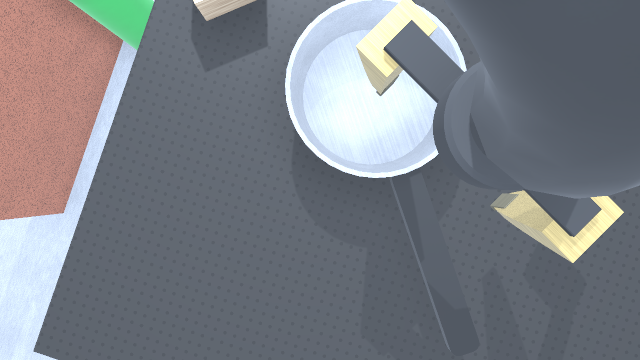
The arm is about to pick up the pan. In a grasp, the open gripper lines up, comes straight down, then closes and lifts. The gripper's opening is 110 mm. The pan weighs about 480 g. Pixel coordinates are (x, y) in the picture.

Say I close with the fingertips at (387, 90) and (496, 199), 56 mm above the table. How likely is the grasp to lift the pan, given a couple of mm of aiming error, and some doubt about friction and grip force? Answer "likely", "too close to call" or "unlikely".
unlikely
